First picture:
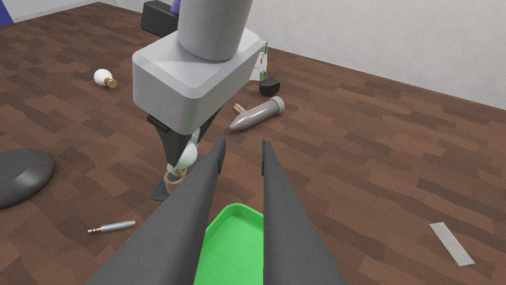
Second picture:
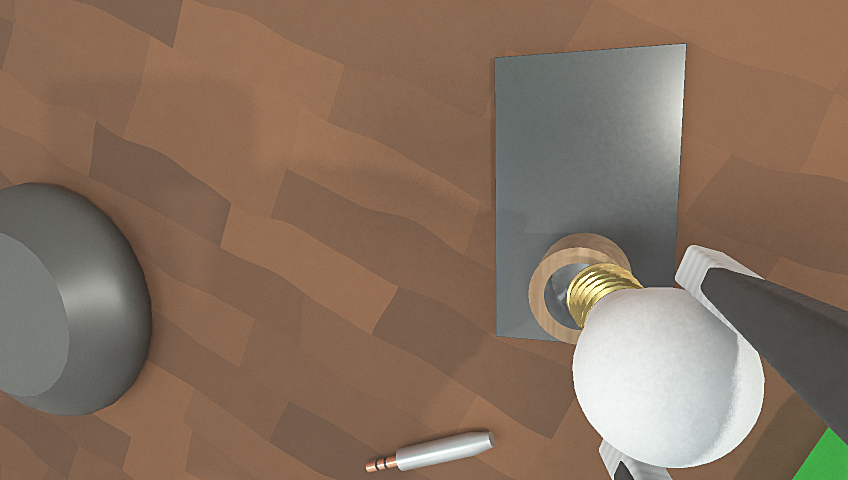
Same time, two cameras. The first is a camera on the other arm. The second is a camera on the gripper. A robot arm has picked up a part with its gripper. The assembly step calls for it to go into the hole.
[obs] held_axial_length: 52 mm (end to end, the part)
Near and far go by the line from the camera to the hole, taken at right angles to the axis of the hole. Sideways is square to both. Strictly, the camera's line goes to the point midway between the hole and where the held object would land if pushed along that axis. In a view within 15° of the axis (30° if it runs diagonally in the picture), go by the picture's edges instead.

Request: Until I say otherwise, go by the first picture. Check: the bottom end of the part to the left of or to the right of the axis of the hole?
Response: Right
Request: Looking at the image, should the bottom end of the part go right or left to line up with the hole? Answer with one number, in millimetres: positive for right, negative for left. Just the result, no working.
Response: -6.1
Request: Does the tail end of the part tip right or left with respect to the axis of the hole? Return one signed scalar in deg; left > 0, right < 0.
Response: -12
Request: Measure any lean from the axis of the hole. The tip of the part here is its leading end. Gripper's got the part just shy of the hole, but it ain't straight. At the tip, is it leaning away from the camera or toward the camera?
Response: Away
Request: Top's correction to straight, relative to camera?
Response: 17° away from the camera.
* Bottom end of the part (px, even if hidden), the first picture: (178, 170)
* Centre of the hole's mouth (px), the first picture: (174, 175)
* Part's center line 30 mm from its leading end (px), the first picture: (181, 156)
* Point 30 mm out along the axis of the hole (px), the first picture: (169, 157)
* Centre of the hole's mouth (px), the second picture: (579, 297)
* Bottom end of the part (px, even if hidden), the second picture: (600, 294)
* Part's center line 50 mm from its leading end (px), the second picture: (699, 421)
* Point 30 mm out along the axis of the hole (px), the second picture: (568, 336)
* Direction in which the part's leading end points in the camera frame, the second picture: [-0.01, -0.31, 0.95]
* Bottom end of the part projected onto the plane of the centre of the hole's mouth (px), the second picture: (601, 286)
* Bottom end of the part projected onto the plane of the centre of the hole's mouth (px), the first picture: (179, 174)
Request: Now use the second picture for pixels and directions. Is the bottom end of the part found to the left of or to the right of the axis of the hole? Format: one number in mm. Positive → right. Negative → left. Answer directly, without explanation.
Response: +4.8
